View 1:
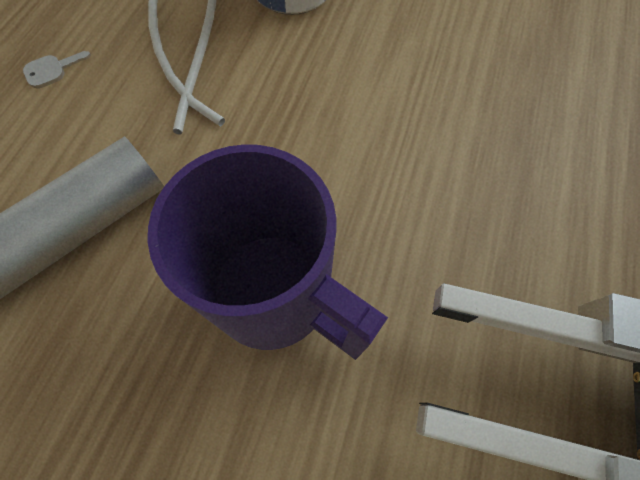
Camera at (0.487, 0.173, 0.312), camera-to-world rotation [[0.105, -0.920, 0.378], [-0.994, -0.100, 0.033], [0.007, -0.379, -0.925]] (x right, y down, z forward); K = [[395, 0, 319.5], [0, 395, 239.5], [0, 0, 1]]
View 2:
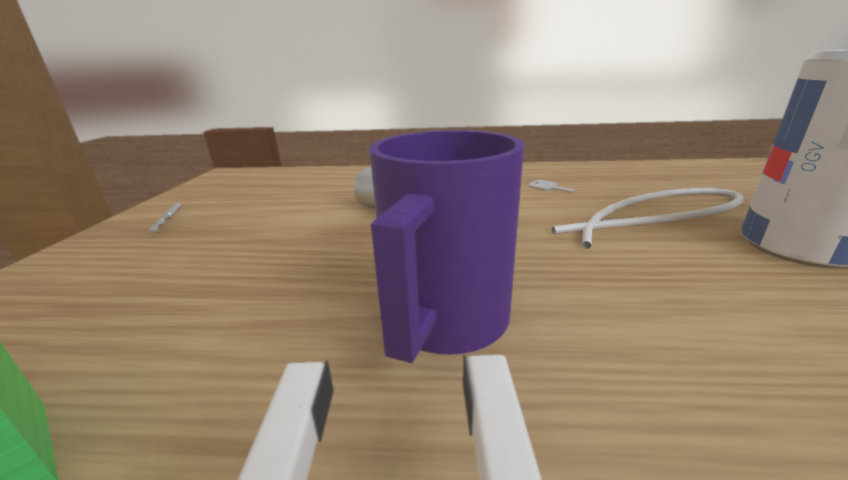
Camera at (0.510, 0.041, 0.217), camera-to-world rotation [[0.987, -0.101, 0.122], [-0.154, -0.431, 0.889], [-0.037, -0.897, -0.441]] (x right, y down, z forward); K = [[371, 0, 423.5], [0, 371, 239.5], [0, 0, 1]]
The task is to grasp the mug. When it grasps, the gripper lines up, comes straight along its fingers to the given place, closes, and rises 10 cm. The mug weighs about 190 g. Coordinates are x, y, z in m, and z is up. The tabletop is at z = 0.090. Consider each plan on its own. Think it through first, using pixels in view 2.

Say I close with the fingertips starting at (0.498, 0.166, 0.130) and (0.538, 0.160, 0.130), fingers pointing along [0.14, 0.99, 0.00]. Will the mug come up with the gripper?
Open fingertips: (354, 304) and (454, 300)
Their height above the table: 0.040 m
Way in: clear.
The fingers overlap it by 0.013 m from their tips.
Width at the pads: 0.014 m
Once gripped, the pads press on it head-on.
Weight: about 190 g
Center of mass: (442, 251)
The pads can hold that.
Answer: Yes

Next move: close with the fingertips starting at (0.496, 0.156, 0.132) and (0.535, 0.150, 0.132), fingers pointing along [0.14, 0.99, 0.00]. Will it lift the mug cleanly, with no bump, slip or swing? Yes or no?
Open fingertips: (346, 317) and (454, 313)
Their height above the table: 0.042 m
Way in: clear.
The fingers overlap it by 0.003 m from their tips.
They only catch its edge, so the first finger pushes it aside.
Answer: No

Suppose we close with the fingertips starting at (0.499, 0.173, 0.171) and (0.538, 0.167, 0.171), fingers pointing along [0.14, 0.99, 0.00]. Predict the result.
Open fingertips: (342, 200) and (451, 196)
Their height above the table: 0.081 m
Way in: clear.
The fingers overlap it by 0.020 m from their tips.
Width at the pads: 0.018 m
Once gripped, the pads press on it head-on.
Weight: about 190 g
Center of mass: (442, 251)
The pads can hold that.
Answer: It's held firmly, and lifts cleanly.

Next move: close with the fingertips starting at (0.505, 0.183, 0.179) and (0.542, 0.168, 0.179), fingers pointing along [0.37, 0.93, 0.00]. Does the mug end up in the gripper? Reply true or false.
Open fingertips: (357, 171) and (461, 173)
Their height above the table: 0.089 m
Way in: clear.
Between the pads: nothing. They close 0.002 m short of it.
Answer: false

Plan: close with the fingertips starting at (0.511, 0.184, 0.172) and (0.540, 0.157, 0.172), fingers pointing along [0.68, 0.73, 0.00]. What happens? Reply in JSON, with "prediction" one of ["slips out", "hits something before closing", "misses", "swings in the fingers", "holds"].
Open fingertips: (374, 186) and (463, 203)
Their height above the table: 0.082 m
Way in: clear.
The fingers overlap it by 0.022 m from their tips.
Width at the pads: 0.015 m
Once gripped, the pads press on it head-on.
Weight: about 190 g
Center of mass: (442, 251)
The pads can hold that.
Answer: {"prediction": "holds"}
